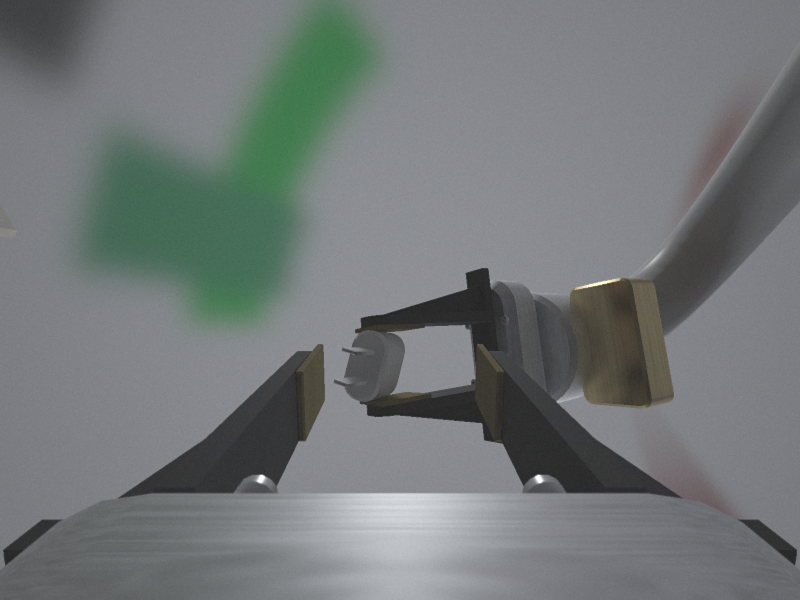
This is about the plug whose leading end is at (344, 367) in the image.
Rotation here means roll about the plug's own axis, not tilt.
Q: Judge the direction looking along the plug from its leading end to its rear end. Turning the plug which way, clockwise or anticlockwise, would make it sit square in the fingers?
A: anticlockwise

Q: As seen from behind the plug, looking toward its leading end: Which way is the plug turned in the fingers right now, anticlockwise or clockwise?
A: anticlockwise

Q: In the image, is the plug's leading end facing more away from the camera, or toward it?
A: toward

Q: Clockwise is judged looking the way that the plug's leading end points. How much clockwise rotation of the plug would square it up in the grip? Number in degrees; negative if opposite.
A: 20
